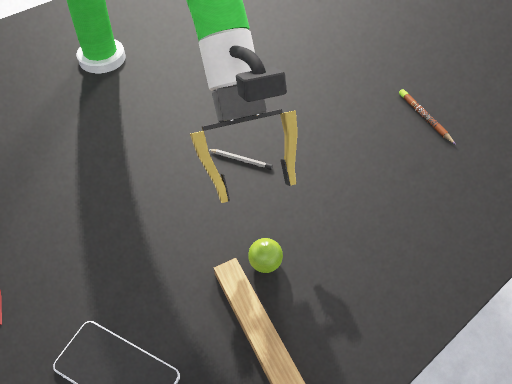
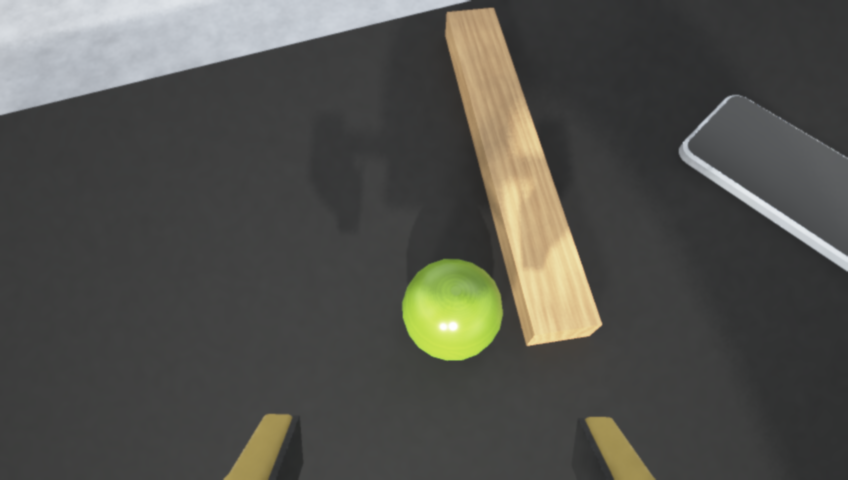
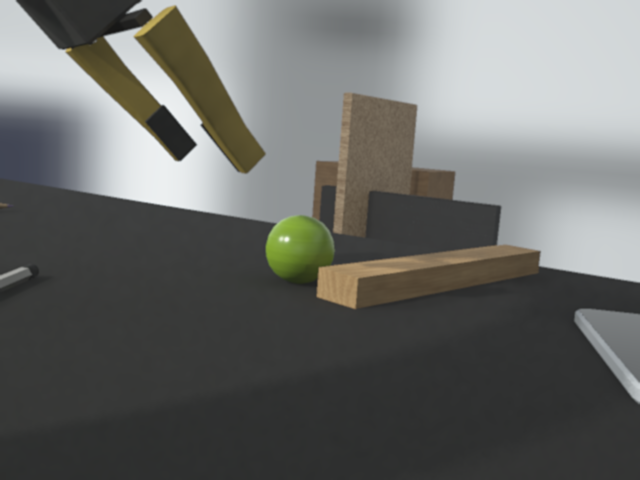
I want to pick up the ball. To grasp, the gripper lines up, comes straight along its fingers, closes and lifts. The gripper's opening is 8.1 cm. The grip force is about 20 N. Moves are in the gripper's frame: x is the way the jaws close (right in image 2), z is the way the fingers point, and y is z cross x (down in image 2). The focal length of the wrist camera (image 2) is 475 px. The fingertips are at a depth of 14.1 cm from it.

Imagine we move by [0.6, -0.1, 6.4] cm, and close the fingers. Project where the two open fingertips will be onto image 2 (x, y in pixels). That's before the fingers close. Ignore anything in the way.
[352, 331] and [542, 333]

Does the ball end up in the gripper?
No.

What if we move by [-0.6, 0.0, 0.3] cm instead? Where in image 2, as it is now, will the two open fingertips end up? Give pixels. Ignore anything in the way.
[283, 431] and [549, 433]

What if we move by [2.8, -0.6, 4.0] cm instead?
[401, 350] and [617, 353]
